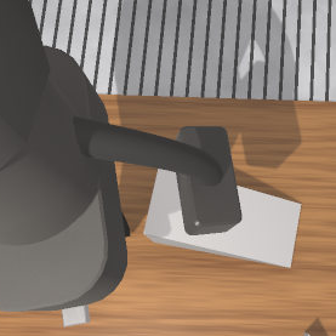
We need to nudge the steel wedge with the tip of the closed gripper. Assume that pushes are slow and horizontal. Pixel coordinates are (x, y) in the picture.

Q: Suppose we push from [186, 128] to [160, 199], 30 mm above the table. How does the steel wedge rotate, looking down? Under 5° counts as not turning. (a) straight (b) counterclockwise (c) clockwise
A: b
